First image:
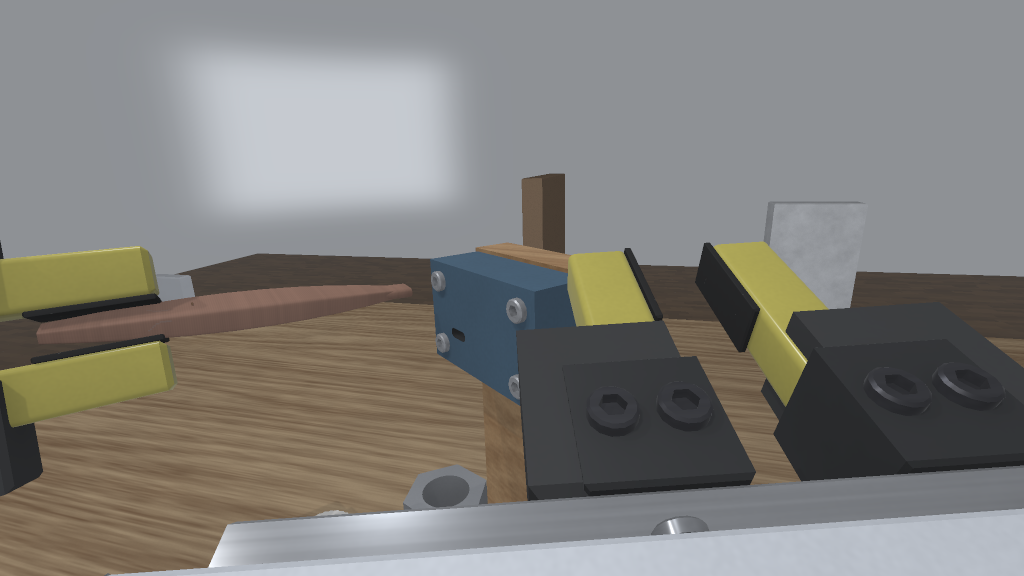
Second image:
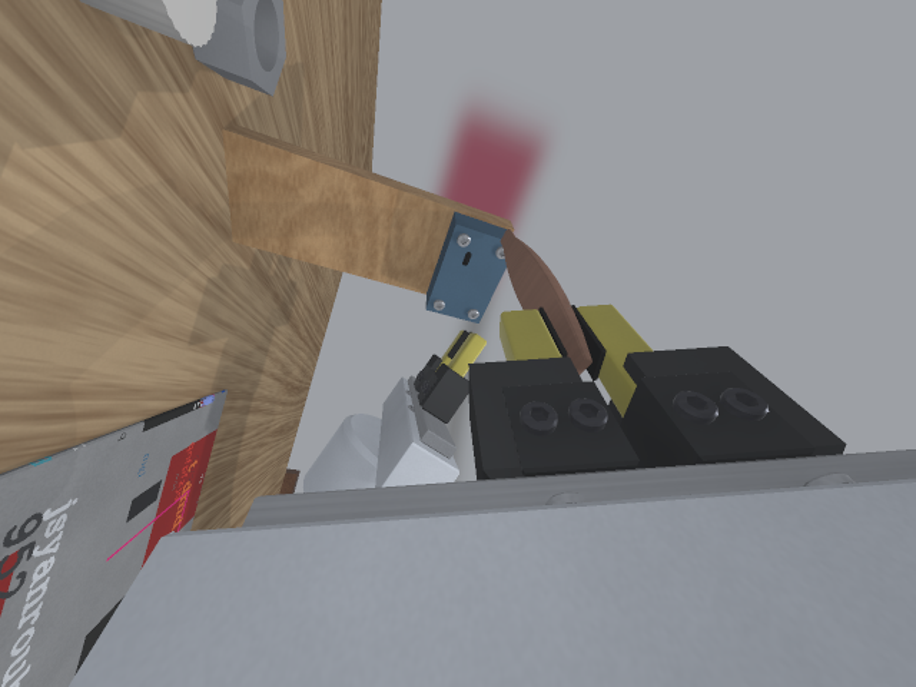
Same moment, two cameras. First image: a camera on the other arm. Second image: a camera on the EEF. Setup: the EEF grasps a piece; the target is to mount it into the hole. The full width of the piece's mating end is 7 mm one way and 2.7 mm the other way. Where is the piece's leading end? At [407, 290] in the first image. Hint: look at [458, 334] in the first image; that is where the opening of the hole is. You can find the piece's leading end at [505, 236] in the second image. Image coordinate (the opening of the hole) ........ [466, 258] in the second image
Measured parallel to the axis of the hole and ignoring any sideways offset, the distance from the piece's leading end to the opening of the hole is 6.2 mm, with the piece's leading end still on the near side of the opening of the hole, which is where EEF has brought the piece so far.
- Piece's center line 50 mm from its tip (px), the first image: [204, 314]
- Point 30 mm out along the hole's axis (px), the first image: [351, 364]
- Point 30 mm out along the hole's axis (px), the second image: [472, 293]
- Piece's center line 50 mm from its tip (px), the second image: [544, 303]
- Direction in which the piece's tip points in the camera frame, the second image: [-0.10, -0.65, 0.76]
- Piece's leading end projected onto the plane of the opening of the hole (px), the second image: [503, 230]
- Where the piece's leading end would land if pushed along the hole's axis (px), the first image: [426, 286]
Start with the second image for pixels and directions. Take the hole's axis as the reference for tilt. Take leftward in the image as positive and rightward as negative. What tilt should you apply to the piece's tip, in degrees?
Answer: -4°
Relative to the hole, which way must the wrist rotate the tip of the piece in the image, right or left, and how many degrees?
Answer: Right, 4 degrees
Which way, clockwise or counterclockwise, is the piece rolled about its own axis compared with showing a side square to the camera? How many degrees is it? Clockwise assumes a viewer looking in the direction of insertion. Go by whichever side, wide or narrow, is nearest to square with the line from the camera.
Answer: Counterclockwise, 32°
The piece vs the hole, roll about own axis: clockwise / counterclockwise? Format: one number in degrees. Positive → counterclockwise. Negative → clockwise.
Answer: -5
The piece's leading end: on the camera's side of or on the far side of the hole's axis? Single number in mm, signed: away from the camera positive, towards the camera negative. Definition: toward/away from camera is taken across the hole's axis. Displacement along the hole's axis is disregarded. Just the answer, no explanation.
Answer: -7.5
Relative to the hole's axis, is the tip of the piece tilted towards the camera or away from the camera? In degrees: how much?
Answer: Towards, 2°
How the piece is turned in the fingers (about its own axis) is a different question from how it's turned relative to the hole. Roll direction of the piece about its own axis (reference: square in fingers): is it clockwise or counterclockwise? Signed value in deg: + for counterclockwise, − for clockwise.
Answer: -27
